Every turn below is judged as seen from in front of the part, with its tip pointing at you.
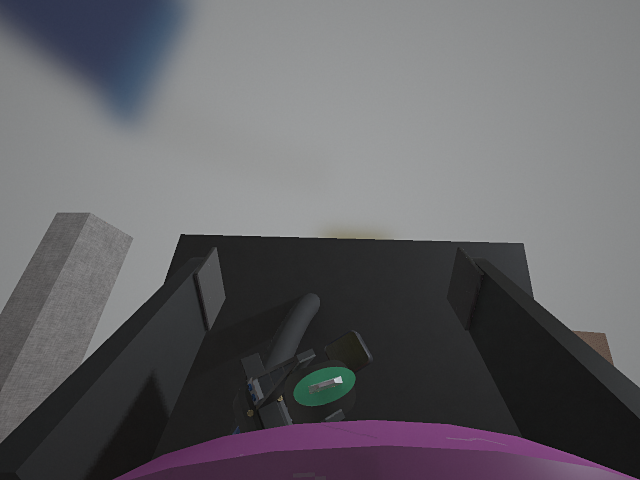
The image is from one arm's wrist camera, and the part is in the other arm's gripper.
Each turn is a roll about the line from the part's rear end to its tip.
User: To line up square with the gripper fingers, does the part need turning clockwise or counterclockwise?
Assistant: counterclockwise
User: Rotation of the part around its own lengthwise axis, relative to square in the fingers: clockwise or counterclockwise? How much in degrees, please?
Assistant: clockwise, 11°
